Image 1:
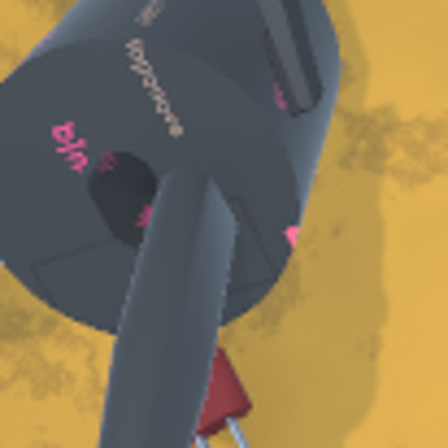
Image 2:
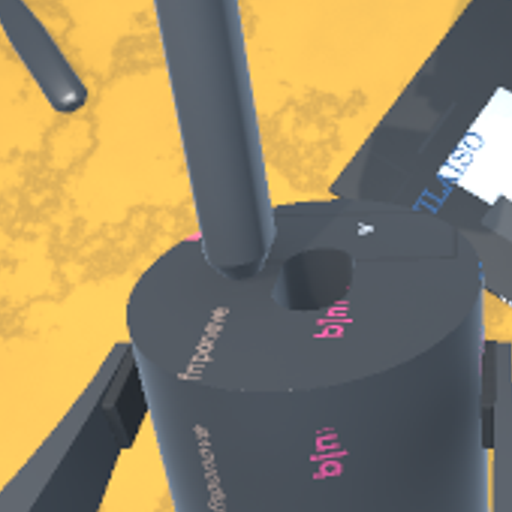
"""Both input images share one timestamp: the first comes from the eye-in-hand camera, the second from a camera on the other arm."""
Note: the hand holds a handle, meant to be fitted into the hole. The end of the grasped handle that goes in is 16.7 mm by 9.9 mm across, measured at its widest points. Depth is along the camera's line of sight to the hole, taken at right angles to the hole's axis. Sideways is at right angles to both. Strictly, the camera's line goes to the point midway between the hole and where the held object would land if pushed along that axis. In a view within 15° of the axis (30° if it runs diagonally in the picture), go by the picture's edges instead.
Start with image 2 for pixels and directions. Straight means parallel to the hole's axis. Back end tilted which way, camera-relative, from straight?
Away from the camera.
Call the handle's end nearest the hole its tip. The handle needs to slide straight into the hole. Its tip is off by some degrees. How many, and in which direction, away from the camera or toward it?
6 degrees, toward the camera.
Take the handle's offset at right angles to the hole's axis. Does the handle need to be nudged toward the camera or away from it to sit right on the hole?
Toward it
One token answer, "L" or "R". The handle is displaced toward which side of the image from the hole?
L
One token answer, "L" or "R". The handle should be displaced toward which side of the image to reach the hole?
R
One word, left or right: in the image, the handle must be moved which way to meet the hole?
right
